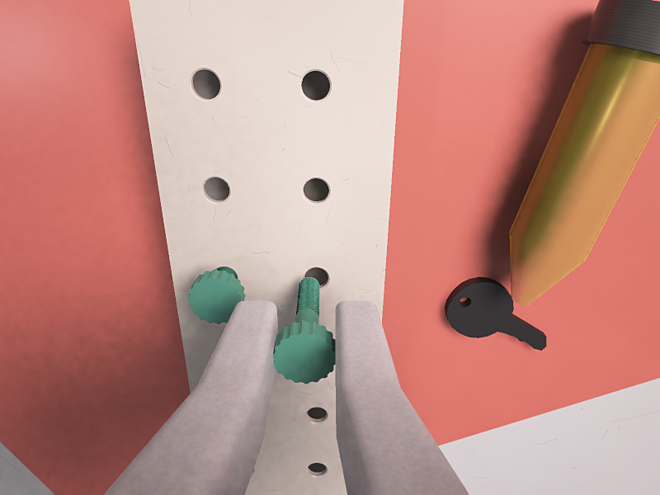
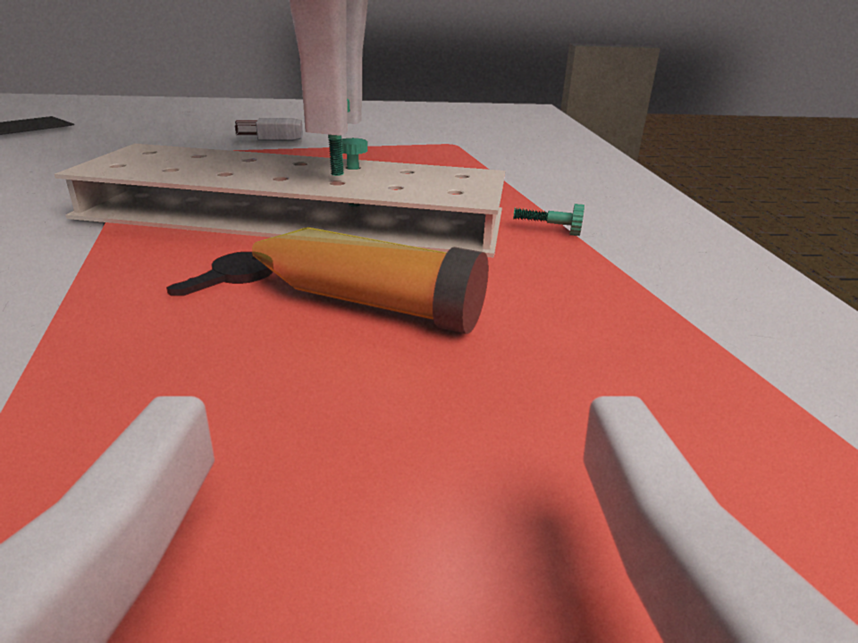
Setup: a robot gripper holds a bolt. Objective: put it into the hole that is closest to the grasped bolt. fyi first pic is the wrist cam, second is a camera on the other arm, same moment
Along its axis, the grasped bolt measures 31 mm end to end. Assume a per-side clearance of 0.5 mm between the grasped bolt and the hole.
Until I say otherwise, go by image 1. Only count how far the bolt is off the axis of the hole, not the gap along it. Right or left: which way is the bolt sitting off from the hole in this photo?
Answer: left
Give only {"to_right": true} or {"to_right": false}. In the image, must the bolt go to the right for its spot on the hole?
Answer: {"to_right": true}
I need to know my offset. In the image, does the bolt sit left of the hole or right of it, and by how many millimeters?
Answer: Left of it, 1.8 mm
